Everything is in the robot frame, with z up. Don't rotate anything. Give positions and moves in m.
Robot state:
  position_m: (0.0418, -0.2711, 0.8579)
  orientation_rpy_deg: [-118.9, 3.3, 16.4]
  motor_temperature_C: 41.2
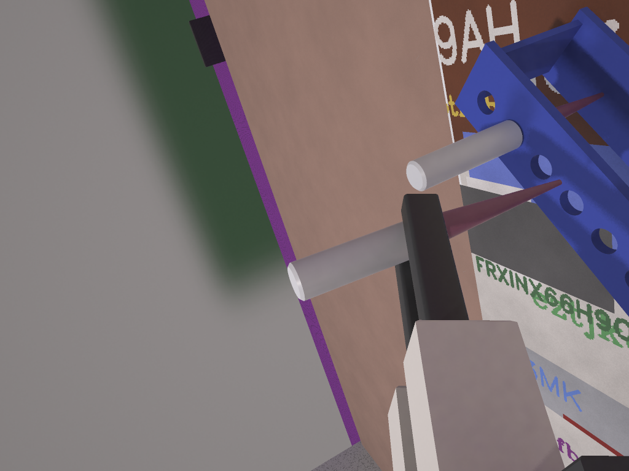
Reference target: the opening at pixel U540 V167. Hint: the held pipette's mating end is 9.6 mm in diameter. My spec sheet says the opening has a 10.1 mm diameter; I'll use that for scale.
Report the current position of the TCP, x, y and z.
(0.0418, -0.2711, 0.8579)
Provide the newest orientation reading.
[-118.9, 3.3, 16.4]
